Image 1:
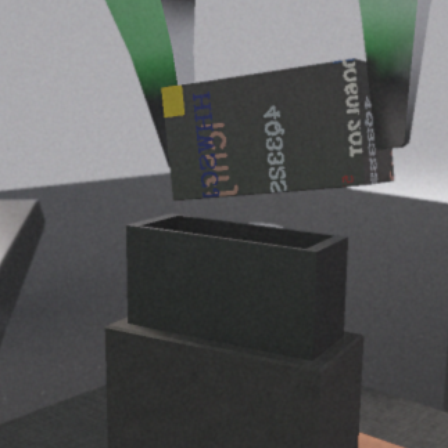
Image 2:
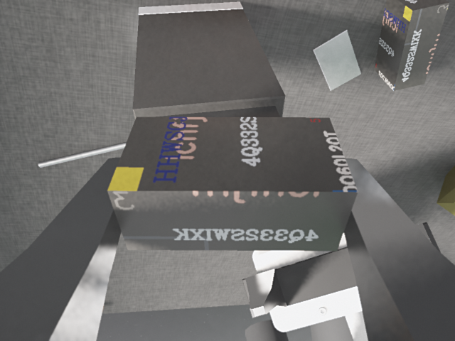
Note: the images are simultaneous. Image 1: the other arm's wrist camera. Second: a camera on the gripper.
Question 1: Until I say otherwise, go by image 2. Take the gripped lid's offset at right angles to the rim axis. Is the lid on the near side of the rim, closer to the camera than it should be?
Yes

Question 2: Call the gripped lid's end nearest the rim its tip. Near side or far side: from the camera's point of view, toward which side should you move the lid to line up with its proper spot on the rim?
Far side

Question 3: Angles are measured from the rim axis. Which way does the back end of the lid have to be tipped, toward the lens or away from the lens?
Away from the lens

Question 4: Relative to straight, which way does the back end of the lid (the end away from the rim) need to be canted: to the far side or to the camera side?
Far side

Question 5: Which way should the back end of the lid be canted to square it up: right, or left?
It should be canted right.

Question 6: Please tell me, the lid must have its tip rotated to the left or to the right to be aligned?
To the left.

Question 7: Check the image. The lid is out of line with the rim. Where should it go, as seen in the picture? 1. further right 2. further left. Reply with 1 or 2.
2

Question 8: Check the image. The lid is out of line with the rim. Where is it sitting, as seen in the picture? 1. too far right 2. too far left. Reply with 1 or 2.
1

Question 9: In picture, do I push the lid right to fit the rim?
No
